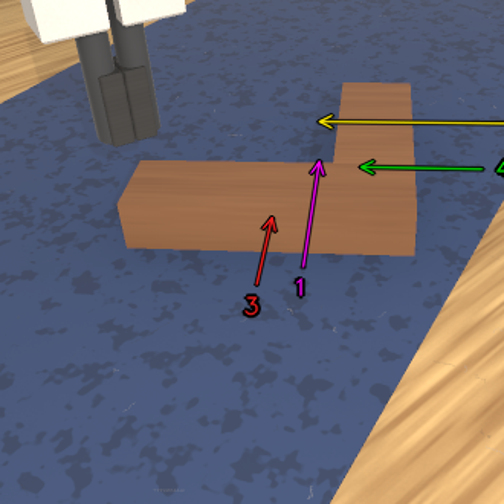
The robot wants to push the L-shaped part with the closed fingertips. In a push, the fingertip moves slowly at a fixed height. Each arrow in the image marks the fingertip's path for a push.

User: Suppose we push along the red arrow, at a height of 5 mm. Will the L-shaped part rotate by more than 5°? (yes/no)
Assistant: yes

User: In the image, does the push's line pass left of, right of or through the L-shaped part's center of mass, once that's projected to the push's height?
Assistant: Left of it

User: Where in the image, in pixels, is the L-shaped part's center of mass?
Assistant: (316, 177)

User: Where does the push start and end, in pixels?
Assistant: From (256, 284) to (271, 217)
